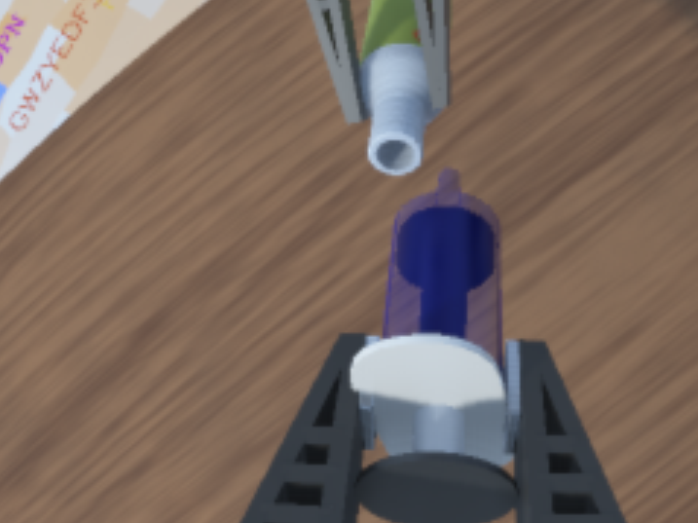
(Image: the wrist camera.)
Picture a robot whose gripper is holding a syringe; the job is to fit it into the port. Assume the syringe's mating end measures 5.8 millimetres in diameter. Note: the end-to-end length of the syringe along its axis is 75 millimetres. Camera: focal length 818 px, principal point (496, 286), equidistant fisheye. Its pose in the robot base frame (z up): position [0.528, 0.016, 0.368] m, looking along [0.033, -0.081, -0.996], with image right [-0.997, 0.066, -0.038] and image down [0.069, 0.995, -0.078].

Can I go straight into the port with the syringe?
No. Shift the syringe 12.0 mm left and 1.6 mm towards the camera. Then guide it straight in.
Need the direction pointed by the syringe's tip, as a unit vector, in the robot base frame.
[-0.02, -0.82, -0.58]
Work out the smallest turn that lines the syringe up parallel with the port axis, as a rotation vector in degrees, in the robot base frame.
[2, -1, 1]
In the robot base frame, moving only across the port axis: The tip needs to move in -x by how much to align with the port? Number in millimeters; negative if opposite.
-11.6
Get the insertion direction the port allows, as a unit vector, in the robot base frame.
[0.00, -0.80, -0.60]
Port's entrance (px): (395, 155)
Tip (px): (449, 176)
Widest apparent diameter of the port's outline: 39 px
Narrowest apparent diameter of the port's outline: 30 px
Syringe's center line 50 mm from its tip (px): (441, 368)
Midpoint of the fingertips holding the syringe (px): (441, 360)
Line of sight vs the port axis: 39.4°
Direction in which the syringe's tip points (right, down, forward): [-0.01, -0.77, 0.64]
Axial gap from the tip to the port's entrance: 4.2 mm
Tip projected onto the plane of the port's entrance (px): (449, 163)
